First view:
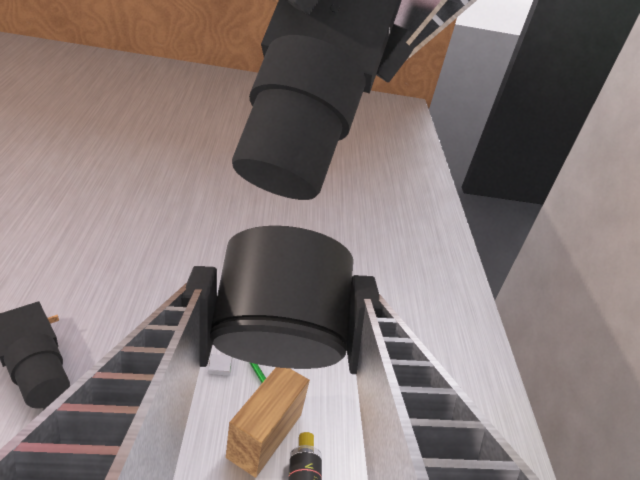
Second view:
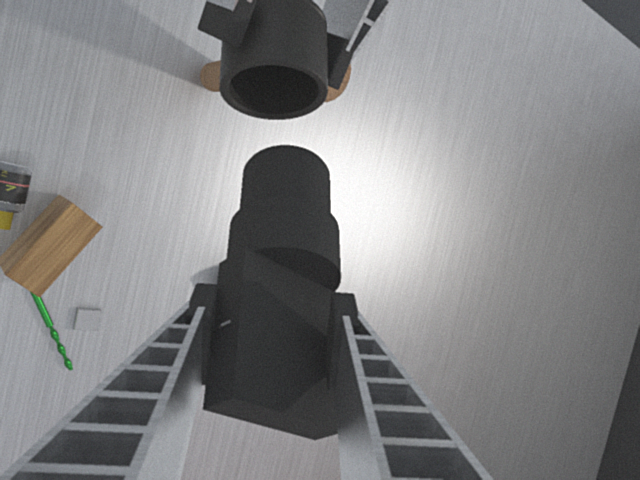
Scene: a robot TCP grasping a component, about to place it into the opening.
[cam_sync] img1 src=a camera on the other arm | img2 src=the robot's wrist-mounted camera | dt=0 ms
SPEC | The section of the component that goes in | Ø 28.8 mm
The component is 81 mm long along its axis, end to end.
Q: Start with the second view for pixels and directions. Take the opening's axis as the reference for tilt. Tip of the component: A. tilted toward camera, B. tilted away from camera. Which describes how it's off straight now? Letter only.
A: B

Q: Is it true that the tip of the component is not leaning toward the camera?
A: Yes

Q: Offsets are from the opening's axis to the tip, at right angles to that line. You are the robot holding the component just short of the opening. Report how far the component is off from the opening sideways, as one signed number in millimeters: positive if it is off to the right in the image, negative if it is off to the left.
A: +4.6 mm

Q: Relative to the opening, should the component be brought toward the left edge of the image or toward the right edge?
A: It should be brought toward the left edge.

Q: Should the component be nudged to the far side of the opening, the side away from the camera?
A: No

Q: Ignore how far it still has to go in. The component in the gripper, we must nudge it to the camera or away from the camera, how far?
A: To the camera, 7.0 mm.
